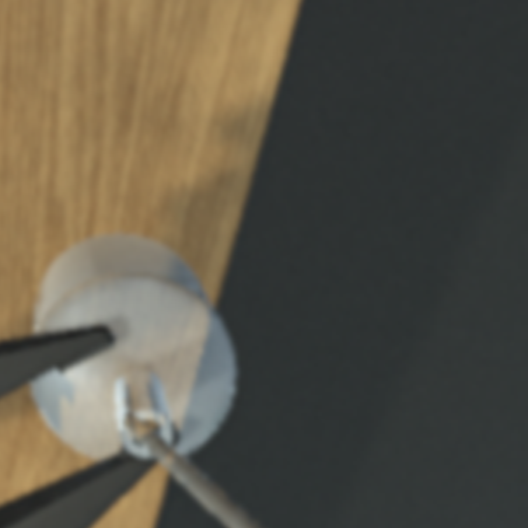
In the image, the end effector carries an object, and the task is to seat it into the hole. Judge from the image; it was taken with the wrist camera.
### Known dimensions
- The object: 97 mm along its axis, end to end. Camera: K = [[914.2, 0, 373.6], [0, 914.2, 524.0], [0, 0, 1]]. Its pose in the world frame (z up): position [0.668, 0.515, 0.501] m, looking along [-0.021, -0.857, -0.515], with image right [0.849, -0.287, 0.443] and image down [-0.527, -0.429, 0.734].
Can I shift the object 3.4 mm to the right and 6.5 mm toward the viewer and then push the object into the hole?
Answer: Not yet. That move goes the wrong way. Tilt the object's back end 19° to the left and 5° toward the viewer, pivoting on its tip. Shift the object 3.4 mm to the right and 6.5 mm away from the viewer. Then guide it straight in.
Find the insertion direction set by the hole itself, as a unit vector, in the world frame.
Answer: [-0.02, -0.46, -0.89]
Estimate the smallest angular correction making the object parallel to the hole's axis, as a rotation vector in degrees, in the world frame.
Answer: [-13, -13, 7]
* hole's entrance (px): (147, 433)
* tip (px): (129, 420)
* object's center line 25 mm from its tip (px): (177, 464)
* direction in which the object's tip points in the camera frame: [-0.58, -0.44, 0.68]
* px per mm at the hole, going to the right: 4.3
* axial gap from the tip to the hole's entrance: 6.9 mm
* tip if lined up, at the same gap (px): (149, 444)
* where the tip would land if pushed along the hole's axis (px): (127, 409)
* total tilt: 19°
